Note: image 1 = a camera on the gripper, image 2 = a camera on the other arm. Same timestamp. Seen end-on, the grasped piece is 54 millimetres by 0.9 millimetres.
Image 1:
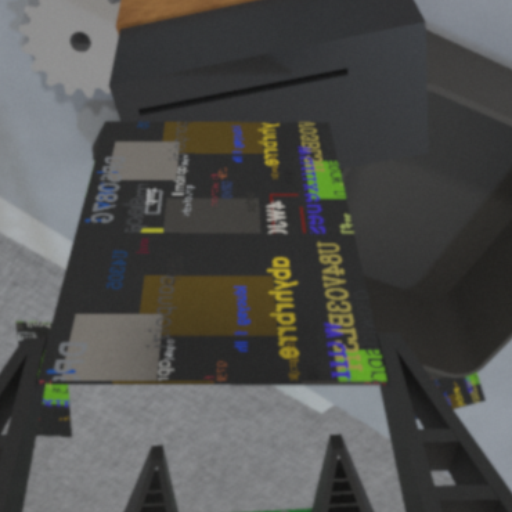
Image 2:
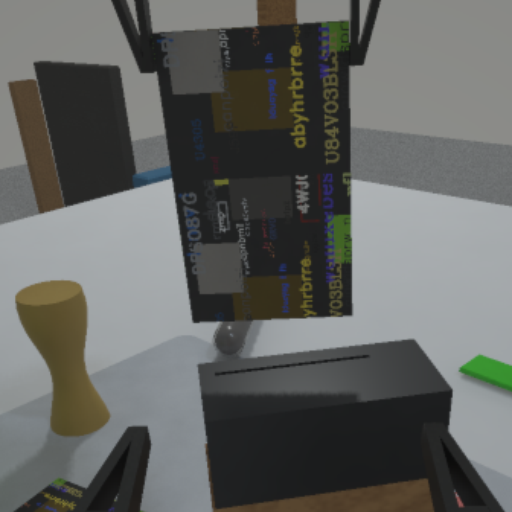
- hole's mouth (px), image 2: (293, 365)
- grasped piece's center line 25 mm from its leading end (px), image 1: (215, 177)
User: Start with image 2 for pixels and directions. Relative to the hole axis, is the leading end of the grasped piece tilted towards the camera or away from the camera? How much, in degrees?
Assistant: 2 degrees towards
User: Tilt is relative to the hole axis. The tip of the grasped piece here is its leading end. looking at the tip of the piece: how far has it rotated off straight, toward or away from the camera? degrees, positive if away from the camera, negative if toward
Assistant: -2°
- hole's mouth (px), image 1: (241, 92)
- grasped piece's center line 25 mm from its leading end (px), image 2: (266, 246)
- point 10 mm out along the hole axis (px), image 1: (243, 111)
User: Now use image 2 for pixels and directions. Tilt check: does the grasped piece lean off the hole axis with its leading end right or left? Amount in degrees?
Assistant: 1 degree right
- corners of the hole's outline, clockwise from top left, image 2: (215, 372), (367, 354), (369, 357), (216, 375)
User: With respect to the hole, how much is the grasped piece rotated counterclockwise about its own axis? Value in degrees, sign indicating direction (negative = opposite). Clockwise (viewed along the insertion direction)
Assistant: -12
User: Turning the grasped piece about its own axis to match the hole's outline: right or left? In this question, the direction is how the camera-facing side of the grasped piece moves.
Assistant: right
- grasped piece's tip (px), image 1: (217, 123)
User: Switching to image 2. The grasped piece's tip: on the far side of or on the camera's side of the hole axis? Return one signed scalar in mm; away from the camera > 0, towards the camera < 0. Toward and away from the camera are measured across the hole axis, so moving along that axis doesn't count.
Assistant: +1.2
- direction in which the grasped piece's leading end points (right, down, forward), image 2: [0.06, 0.87, 0.50]
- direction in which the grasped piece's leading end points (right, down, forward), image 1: [0.01, -0.65, 0.76]
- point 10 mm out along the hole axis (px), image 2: (292, 339)
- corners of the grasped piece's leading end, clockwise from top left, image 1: (110, 121), (323, 121), (323, 125), (111, 124)
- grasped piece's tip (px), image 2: (272, 319)
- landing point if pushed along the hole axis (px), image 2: (274, 364)
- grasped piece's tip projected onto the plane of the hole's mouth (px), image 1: (216, 89)
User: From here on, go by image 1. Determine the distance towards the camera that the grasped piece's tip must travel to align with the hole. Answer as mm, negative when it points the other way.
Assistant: -1.2
